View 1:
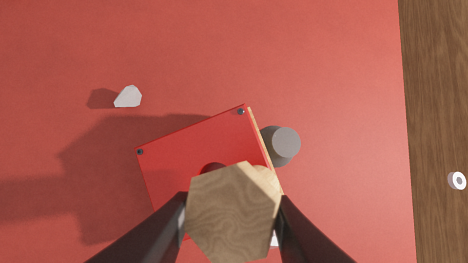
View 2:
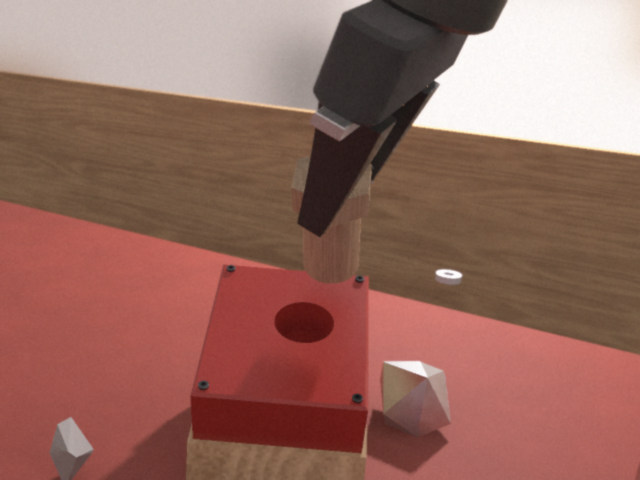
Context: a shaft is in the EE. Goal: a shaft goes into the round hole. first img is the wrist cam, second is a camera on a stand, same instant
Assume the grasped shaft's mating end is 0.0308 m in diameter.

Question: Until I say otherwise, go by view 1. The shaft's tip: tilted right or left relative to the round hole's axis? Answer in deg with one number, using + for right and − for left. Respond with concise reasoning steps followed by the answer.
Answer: Tip at [257, 187]
50 mm back along its center line: [236, 206]
If it were straight, that would be at [252, 207]
The difference has a component of 16.7 px left
At about 2.12 px/mm, that's 16.7 / 2.12 = 7.9 mm
Its tail end leans asin(7.9 / 50) = 9° that way, so its tip points right
Final answer: 9

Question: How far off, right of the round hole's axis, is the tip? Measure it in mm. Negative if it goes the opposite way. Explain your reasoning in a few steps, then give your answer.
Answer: Tip at [257, 187], round hole at [214, 182]
Gap along the axis ≈ 16.4 mm
Pushed straight in, it lands at [258, 183]
Its miss has a component of 43.3 px right
Scale that way ≈ 1.27 px/mm
Offset = 43.3 / 1.27 = 34.1 mm
Final answer: 34.1

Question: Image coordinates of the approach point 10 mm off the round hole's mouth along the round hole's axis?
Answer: [211, 184]

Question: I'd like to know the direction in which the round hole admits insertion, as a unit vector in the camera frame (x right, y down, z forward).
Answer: [0.13, 0.07, 0.99]

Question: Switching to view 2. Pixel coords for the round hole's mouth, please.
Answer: [304, 321]

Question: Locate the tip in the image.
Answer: [331, 263]

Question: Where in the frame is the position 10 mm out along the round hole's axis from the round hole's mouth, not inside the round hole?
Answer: [305, 308]

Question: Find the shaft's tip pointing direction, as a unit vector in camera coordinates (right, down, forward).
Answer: [0.00, 0.70, 0.71]

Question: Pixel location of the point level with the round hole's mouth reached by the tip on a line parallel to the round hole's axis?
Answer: [328, 285]

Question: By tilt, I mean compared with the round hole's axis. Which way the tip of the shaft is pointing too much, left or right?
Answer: It points too much to the right.

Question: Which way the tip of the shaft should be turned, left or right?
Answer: It should be turned to the left.

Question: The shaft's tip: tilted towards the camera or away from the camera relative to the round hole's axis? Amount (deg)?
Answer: Away, 9 degrees
